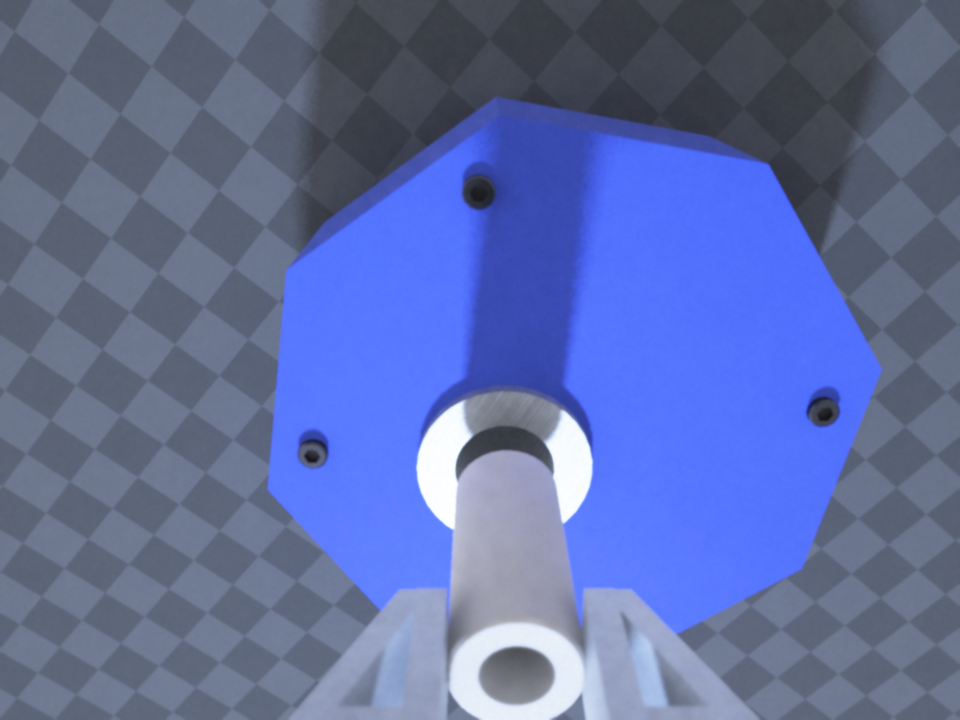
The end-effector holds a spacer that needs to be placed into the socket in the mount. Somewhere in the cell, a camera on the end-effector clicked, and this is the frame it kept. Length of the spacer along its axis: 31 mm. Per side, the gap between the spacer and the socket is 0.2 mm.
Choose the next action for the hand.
It's lined up and straight, so guide it straight in.

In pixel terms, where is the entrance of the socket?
(504, 470)

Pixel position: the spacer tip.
(506, 495)

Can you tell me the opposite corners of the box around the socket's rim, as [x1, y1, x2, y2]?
[454, 426, 554, 512]

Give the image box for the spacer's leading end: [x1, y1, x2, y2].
[455, 450, 557, 538]

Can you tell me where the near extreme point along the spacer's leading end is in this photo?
(504, 450)

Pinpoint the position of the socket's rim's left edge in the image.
(454, 473)

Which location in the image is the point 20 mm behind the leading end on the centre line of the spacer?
(512, 598)

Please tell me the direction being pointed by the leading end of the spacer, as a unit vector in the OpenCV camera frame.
[0.00, -0.38, 0.92]

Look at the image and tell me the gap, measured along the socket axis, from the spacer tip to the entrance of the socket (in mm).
6

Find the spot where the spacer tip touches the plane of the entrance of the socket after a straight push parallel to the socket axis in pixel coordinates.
(505, 470)

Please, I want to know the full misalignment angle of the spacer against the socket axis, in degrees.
0
